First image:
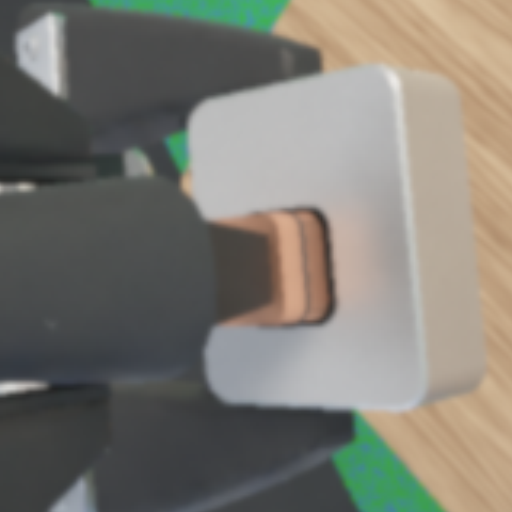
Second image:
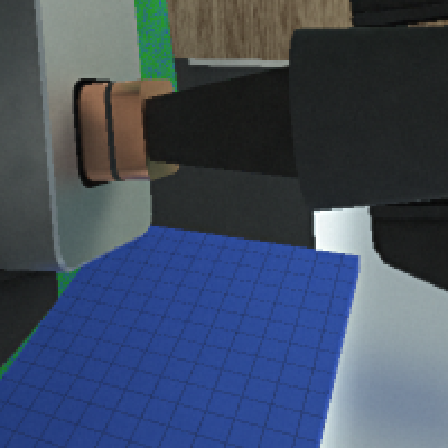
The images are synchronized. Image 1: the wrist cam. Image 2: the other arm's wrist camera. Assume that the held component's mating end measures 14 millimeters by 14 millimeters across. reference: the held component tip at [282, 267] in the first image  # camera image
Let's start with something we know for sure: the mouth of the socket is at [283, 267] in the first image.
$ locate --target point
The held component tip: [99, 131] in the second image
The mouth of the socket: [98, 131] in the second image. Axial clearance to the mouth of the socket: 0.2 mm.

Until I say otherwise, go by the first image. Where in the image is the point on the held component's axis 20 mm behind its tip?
[184, 274]

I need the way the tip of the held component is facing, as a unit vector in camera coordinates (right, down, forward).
[0.72, 0.01, 0.69]

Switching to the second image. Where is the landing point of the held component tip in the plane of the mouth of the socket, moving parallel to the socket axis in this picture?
[98, 131]

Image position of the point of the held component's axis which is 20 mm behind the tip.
[232, 123]

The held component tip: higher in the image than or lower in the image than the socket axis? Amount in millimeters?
0 mm

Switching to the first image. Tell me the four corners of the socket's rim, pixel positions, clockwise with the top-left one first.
[232, 214], [328, 203], [339, 326], [241, 328]

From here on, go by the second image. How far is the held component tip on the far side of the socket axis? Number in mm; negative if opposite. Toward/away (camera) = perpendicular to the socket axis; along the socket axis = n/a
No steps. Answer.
0

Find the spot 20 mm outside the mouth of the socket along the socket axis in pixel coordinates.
[231, 123]

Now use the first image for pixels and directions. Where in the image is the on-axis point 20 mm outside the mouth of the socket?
[184, 274]

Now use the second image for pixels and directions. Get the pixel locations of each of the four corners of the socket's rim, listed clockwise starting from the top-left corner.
[70, 78], [115, 79], [124, 178], [79, 191]

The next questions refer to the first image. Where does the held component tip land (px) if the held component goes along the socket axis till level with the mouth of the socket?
[283, 267]
